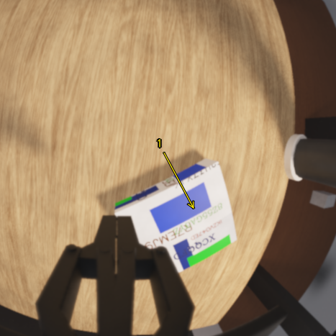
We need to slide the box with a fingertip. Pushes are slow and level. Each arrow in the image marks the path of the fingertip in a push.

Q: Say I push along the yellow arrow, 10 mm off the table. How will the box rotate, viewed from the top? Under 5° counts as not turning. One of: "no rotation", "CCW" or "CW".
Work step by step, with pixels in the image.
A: The push goes from (163, 152) to (193, 207).
In the image, it goes mostly down.
The center of mass is at (182, 225).
The push's line passes right of the center of mass.
Pushing down, right of the center of mass, turns it clockwise.
Answer: CW
